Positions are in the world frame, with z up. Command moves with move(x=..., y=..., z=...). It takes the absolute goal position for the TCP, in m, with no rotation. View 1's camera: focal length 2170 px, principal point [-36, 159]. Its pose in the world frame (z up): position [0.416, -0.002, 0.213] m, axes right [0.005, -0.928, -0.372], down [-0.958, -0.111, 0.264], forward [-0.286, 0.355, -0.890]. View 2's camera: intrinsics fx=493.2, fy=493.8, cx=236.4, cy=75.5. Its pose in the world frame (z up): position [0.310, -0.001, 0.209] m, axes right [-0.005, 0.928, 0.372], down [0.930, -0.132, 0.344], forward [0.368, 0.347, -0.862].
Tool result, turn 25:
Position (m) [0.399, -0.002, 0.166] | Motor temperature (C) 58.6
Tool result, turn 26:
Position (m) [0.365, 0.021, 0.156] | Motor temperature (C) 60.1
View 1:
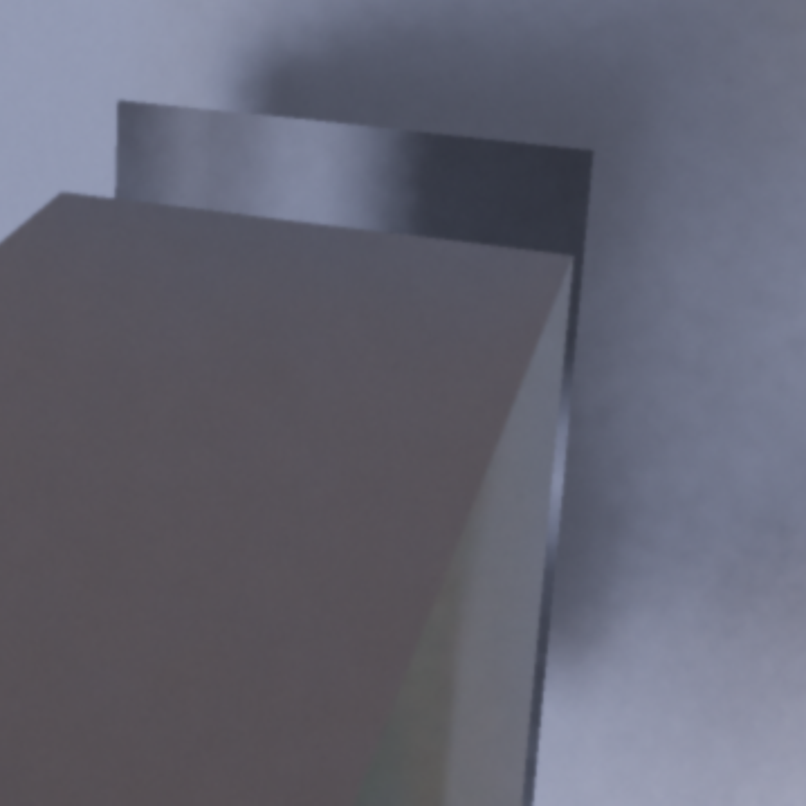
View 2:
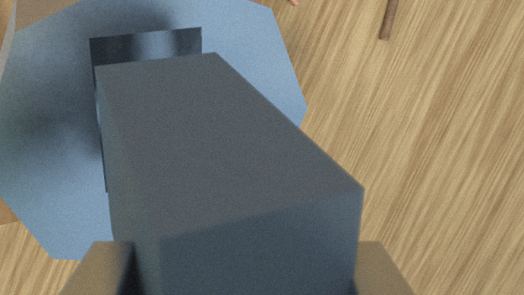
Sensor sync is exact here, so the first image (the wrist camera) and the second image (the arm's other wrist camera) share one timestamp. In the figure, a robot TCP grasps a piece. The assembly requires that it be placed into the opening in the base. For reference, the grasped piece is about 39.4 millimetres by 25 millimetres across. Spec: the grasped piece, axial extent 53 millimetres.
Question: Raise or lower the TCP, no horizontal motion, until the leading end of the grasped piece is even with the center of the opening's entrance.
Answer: move(x=0.365, y=0.021, z=0.140)
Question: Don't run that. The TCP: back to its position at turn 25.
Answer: move(x=0.399, y=-0.002, z=0.166)
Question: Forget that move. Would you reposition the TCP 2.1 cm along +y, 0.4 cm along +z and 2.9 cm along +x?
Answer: move(x=0.394, y=0.042, z=0.160)
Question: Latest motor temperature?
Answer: 60.1 C
